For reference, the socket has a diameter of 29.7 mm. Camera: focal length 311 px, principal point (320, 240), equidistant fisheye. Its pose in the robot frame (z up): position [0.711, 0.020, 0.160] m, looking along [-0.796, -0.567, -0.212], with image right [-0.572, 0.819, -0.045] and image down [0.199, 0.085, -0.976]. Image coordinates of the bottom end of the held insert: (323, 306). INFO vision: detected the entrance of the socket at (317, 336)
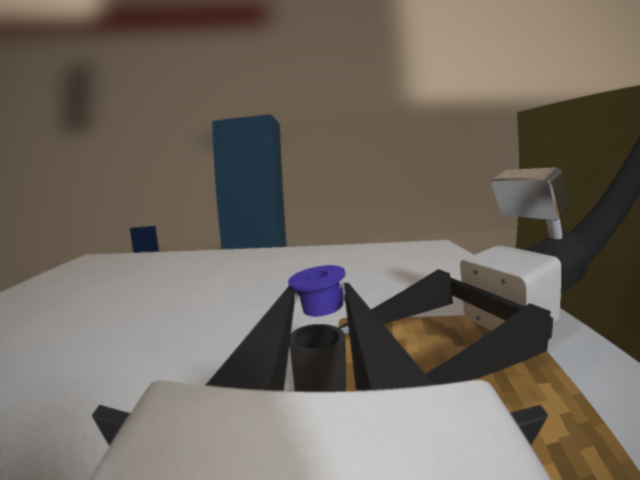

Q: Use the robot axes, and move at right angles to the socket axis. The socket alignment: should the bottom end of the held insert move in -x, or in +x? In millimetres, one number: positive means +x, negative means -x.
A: -10.2
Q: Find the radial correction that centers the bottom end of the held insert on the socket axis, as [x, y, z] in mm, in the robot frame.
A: [-10.2, -13.1, 0.0]
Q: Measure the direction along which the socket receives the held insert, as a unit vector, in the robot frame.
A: [0.00, 0.00, -1.00]
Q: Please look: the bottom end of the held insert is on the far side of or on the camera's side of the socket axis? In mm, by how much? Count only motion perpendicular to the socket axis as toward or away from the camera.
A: camera's side, 16.0 mm
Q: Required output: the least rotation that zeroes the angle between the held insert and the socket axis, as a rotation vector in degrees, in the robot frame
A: [-7, -6, 0]
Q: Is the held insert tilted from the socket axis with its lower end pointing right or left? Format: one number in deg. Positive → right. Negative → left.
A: 9
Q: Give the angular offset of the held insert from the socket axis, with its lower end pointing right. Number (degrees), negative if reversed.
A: 9
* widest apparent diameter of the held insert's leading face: 42 px
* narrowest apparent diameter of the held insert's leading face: 17 px
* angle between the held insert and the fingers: 92 degrees
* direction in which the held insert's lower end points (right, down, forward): [0.20, 0.95, 0.22]
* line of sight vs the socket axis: 60 degrees
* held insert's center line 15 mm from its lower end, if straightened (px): (321, 282)
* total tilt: 9 degrees
